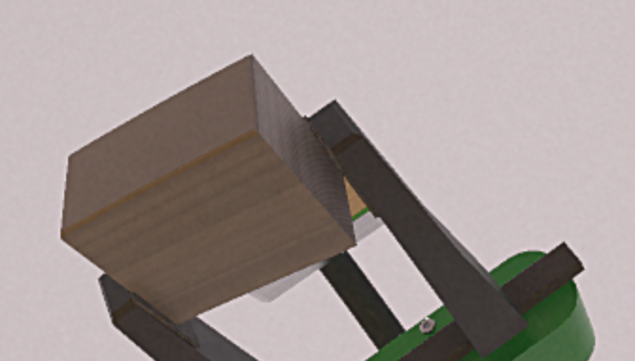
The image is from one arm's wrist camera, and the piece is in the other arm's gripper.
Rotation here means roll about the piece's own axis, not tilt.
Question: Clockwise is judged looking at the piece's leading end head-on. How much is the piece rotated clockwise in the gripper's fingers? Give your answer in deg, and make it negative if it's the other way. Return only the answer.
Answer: 17
